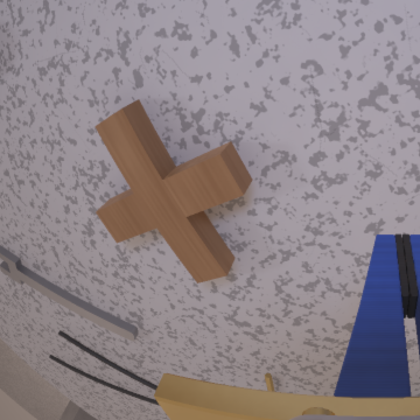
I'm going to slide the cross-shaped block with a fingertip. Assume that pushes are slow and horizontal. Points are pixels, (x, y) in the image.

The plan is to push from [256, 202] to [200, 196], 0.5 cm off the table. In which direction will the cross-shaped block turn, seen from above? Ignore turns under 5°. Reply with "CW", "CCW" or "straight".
CCW
